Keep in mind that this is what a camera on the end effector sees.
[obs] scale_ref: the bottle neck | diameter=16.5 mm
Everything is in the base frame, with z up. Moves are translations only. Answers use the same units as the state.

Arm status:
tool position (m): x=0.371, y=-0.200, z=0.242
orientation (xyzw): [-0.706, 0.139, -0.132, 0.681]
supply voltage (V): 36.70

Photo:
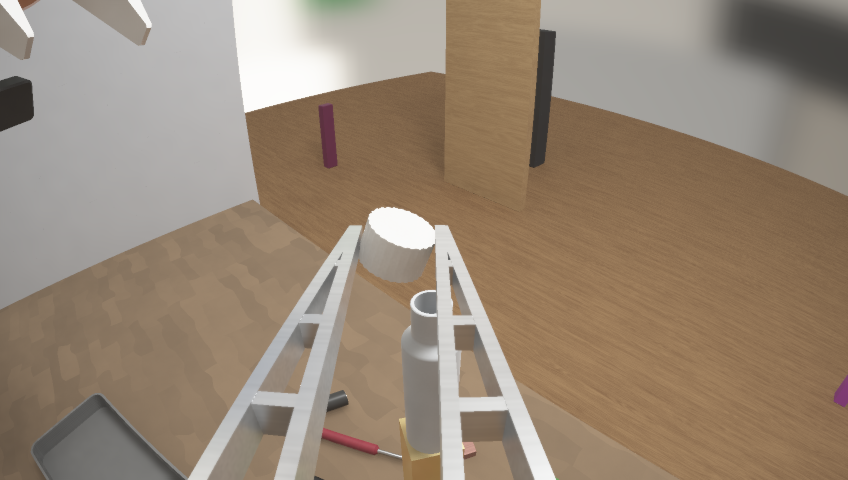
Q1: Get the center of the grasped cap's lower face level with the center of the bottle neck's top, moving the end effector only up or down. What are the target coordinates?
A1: x=0.371, y=-0.200, z=0.214
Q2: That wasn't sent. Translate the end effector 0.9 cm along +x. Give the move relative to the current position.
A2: x=0.009, y=0.000, z=0.000
